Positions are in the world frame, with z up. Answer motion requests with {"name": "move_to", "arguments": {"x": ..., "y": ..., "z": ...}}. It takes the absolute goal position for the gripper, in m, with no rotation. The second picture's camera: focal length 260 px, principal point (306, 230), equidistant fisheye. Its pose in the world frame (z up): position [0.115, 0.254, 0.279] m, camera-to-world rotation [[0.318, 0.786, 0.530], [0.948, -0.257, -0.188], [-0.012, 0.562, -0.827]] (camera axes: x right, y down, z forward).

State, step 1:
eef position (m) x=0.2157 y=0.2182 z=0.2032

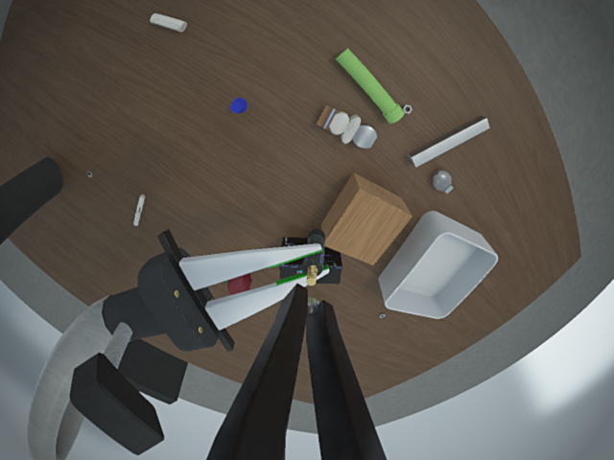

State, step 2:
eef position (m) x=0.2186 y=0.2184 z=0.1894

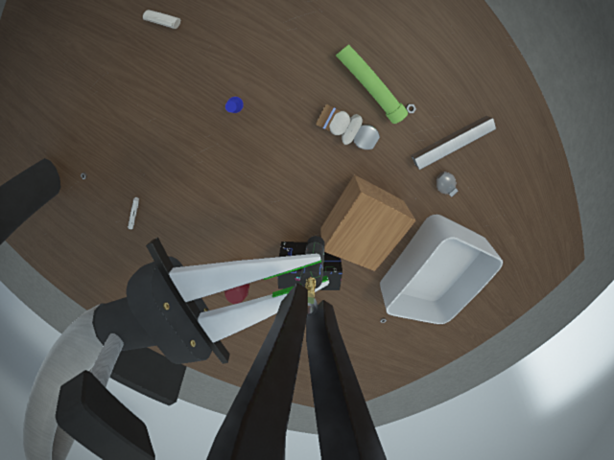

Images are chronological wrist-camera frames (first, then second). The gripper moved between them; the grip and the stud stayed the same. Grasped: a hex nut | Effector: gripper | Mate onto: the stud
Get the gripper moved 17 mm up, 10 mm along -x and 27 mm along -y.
{"name": "move_to", "arguments": {"x": 0.2086, "y": 0.1914, "z": 0.2064}}

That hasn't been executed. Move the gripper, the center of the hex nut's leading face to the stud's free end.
{"name": "move_to", "arguments": {"x": 0.2199, "y": 0.2185, "z": 0.1832}}
